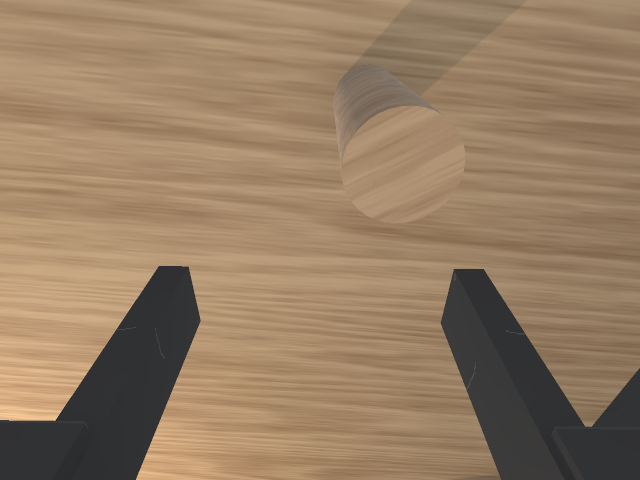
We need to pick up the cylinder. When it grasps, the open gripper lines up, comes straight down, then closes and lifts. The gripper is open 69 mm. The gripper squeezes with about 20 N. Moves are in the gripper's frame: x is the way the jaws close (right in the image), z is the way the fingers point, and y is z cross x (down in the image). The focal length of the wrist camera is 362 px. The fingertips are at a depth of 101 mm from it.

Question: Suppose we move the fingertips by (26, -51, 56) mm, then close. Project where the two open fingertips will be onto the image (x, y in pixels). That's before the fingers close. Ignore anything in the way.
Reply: (298, 68) and (502, 70)

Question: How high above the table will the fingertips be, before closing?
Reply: 89 mm

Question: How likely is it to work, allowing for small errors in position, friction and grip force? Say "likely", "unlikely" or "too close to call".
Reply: unlikely
